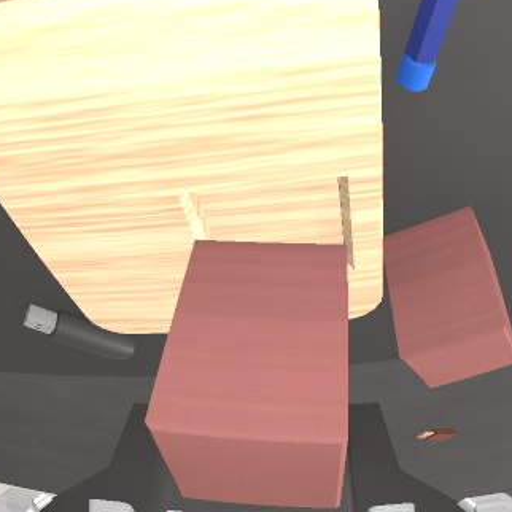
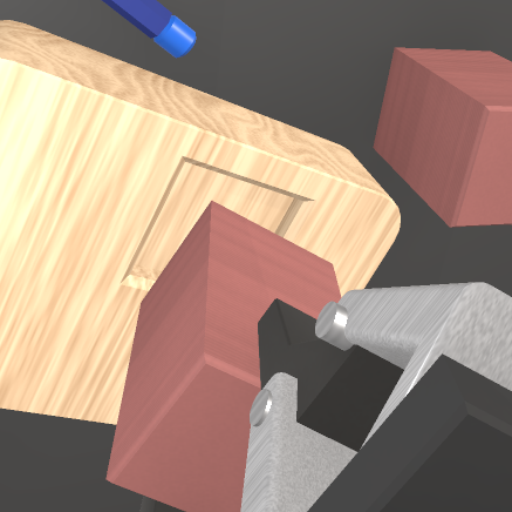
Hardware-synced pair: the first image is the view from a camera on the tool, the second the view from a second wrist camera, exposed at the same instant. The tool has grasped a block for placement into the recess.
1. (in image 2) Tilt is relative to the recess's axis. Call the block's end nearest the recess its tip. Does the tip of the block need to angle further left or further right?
Further left

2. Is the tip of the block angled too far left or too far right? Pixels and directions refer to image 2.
Too far right

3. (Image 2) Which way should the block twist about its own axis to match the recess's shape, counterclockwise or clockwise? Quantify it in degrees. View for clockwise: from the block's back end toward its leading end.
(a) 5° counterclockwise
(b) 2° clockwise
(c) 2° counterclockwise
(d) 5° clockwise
a

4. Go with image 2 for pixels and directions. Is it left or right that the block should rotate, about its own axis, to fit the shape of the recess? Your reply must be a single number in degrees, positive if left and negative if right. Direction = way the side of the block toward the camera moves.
5

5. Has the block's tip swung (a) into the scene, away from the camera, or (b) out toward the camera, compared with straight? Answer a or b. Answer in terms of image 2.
a

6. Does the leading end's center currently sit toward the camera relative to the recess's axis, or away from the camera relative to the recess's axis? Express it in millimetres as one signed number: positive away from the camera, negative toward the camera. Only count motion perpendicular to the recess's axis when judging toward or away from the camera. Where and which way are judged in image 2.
0.9

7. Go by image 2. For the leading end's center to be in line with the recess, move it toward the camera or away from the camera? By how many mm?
Toward, 0.9 mm
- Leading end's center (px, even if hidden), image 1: [274, 290]
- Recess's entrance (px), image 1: [273, 236]
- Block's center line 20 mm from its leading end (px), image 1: [265, 363]
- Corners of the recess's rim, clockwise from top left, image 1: [187, 199], [339, 183], [346, 267], [220, 279]
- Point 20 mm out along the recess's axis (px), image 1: [275, 310]
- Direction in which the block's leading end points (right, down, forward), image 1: [0.06, -0.52, 0.85]
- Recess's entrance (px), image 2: [219, 242]
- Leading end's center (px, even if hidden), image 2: [235, 280]
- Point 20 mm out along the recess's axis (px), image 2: [238, 295]
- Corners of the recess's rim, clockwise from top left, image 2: [186, 165], [306, 205], [247, 308], [130, 279]
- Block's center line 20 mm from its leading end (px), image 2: [236, 345]
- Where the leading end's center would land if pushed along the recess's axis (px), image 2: [222, 244]
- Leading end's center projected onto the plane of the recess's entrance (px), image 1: [272, 239]

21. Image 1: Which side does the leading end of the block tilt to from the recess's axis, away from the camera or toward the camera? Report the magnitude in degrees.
Away, 11°

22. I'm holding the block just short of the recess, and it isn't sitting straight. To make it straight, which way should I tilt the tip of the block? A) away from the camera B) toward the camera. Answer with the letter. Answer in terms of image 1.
B
